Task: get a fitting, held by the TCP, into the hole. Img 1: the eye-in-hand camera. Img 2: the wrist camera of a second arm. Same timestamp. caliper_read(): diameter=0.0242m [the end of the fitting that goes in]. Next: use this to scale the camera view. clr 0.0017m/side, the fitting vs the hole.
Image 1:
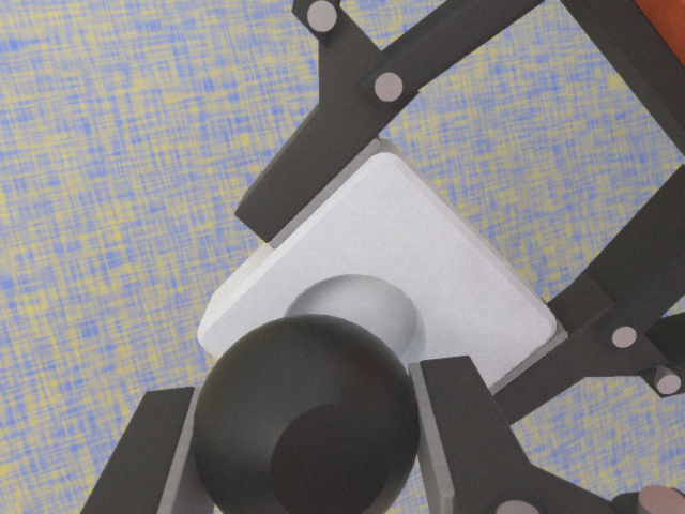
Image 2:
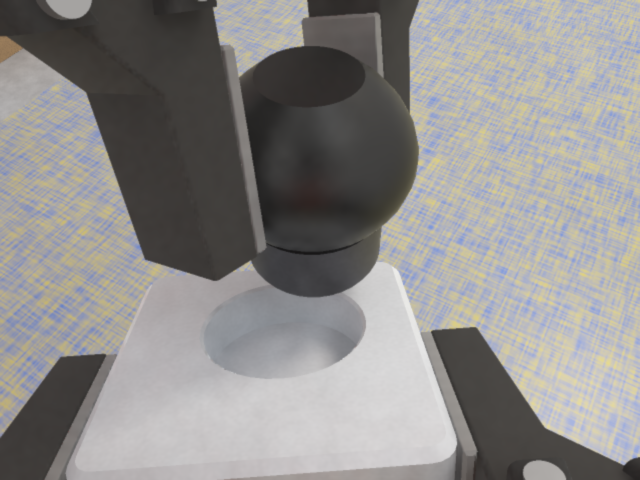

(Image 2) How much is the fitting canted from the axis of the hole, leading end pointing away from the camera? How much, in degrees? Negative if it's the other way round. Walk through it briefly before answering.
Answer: If it were straight, the fitting would be seen about 63° from end-on
It's seen about 41° from end-on
Its back end leans 63 - 41 = 22° towards the camera, so its leading end points away from the camera
Answer: 22
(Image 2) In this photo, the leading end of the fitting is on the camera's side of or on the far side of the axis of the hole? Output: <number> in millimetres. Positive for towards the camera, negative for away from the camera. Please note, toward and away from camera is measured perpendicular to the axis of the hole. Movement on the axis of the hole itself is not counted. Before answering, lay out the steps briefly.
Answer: Image 2: leading end at [314, 247], hole at [283, 324]
Image 1: leading end at [282, 385], hole at [352, 342]
Let g be the gap along the axis, d the offset away from image 2's camera, and s the offset to the right in image 2
s ≈ 6.7 mm
In image 2 it looks 13.5 mm out along the axis: 0.83 g + 0.56 d - 0.02 s = 13.5
In image 1 it looks -13.2 mm across the axis (right is positive): -0.73 d - 0.68 s = -13.2
Solving: g = 8.4 mm, d = 11.8 mm
Answer: -11.8
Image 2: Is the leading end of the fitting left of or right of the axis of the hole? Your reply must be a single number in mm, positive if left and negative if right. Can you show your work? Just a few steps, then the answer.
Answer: Leading end at [314, 247], hole at [283, 324]
Gap along the axis ≈ 8.5 mm
Pushed straight in, it lands at [316, 286]
Its miss has a component of 36.5 px right
Scale that way ≈ 5.45 px/mm
Offset = 36.5 / 5.45 = 6.7 mm
Answer: -6.7
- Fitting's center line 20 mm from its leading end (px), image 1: [305, 421]
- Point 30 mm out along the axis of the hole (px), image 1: [358, 442]
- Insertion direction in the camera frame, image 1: [-0.02, -0.36, 0.93]
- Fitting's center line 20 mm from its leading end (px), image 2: [311, 165]
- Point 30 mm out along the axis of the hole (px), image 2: [266, 158]
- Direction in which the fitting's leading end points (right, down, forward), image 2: [0.01, 0.67, 0.74]
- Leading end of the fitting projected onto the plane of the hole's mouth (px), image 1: [286, 360]
